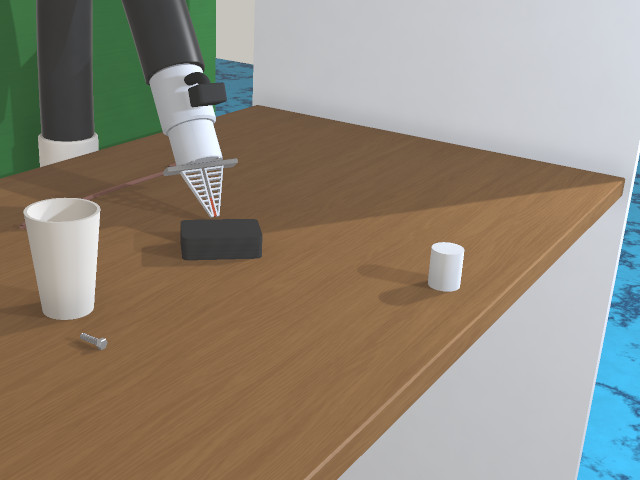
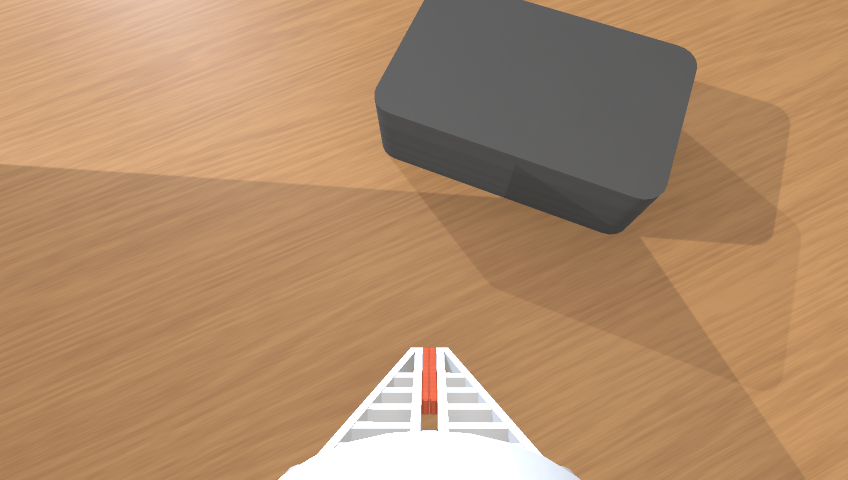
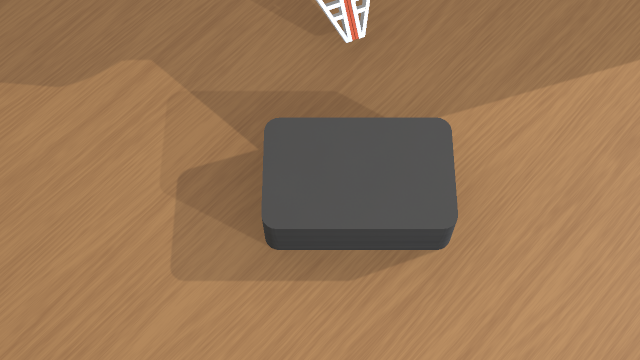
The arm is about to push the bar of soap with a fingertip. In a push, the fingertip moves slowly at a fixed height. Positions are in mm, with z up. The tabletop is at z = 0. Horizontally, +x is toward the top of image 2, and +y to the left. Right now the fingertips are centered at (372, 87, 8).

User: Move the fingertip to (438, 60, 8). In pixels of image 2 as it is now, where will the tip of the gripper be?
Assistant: (509, 153)

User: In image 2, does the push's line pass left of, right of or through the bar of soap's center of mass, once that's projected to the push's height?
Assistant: Through it

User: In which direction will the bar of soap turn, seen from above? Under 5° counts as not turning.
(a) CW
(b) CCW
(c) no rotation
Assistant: c
